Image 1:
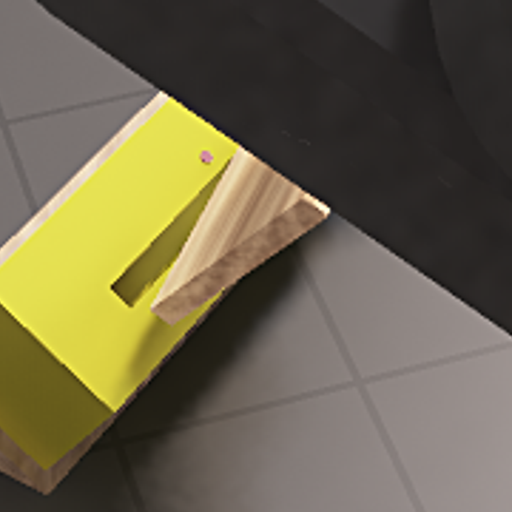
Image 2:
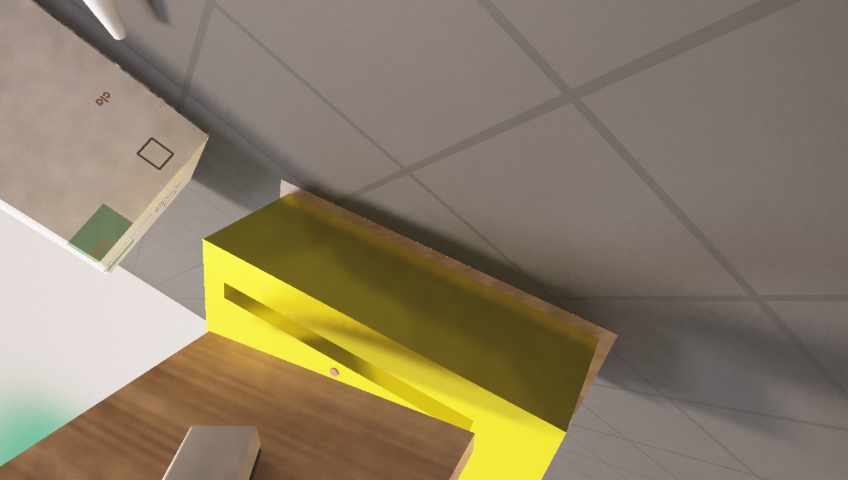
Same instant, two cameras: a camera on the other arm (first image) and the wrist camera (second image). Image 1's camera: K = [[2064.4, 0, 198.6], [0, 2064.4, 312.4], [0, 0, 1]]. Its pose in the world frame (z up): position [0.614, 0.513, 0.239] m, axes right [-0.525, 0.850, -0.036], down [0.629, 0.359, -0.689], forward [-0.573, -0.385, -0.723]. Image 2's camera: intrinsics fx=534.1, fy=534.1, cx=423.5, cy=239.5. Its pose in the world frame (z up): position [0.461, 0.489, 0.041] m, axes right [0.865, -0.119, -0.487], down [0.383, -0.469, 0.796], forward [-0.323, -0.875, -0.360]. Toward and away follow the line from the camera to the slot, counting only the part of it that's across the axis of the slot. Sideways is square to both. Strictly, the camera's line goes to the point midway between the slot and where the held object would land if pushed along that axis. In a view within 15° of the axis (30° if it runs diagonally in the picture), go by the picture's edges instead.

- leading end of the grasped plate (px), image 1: (239, 172)
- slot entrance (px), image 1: (229, 181)
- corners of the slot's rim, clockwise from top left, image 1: (318, 65), (338, 85), (130, 308), (108, 287)
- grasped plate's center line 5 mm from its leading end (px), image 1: (256, 158)
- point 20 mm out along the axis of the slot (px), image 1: (291, 121)
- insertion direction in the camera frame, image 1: [-0.43, 0.37, 0.83]
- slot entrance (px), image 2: (337, 353)
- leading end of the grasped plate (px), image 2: (327, 384)
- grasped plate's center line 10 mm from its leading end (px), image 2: (291, 419)
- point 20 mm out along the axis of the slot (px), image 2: (265, 425)
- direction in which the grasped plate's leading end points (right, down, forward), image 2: [0.45, -0.36, 0.82]
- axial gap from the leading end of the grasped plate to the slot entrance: 7.0 mm
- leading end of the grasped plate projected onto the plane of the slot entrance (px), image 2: (349, 360)
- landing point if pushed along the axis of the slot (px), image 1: (218, 192)
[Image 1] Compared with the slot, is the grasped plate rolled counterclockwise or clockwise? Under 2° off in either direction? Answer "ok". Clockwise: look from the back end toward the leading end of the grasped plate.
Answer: counterclockwise
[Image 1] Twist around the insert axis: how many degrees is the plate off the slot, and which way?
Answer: 12°, counterclockwise
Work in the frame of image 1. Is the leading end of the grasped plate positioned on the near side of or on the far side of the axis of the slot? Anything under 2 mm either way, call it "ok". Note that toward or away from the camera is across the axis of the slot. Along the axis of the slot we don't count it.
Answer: near side
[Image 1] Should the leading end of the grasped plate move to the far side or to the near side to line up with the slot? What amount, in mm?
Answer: 2.9 mm to the far side
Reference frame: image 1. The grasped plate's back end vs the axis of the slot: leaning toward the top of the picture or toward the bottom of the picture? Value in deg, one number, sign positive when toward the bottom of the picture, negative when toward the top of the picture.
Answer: 4
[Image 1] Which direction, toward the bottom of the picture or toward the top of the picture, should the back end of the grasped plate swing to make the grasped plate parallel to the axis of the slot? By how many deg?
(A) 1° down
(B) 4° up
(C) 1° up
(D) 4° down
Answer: B
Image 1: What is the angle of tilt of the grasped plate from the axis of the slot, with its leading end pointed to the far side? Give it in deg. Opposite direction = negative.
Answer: 0
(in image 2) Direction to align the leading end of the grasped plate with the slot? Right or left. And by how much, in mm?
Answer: 2.7 mm left
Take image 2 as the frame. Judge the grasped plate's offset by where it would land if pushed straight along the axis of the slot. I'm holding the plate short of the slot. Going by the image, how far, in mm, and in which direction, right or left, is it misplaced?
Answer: 2.7 mm, right
